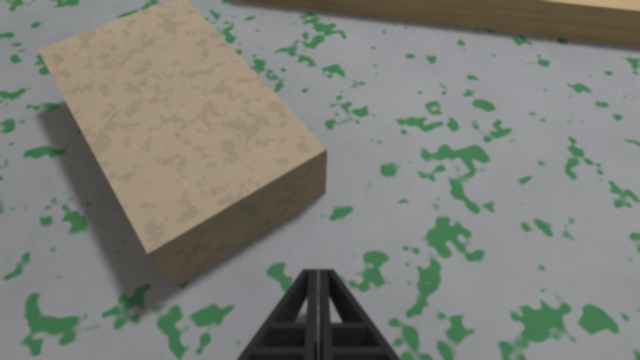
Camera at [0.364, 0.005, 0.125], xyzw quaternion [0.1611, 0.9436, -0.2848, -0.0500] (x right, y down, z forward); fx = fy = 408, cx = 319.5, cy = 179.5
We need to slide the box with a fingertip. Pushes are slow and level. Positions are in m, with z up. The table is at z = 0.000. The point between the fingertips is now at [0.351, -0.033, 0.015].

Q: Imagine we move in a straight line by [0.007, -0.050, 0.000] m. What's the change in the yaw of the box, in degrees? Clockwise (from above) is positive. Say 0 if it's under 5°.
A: -7

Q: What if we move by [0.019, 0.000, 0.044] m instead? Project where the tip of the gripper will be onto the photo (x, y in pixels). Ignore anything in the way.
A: [221, 229]

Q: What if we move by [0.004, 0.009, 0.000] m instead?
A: [316, 316]
